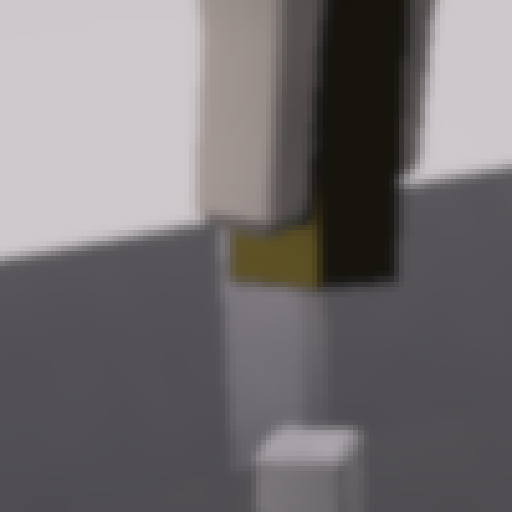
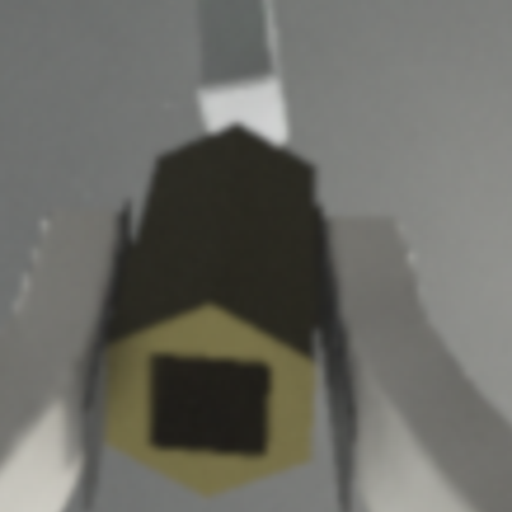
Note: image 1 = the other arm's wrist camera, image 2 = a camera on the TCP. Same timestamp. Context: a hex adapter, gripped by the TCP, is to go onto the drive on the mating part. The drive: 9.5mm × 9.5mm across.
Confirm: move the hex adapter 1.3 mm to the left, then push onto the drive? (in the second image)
No. That move goes the wrong way. Swing the hex adapter's tail end 5° to the right, pivoting on its leading end. Roll it 13° anticlockwise, as seen from its tail end. Move the hex adapter 1.3 mm to the right. Then slide it straight on.
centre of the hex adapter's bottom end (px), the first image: [311, 275]
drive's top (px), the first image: [308, 441]
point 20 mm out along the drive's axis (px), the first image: [300, 254]
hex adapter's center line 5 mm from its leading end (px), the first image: [312, 226]
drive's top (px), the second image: [243, 118]
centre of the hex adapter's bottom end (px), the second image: [235, 199]
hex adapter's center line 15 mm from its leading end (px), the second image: [223, 290]
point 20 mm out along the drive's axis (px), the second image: [249, 217]
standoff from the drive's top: 17.5 mm
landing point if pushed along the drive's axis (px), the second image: [232, 115]
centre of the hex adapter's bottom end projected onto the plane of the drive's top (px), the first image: [317, 437]
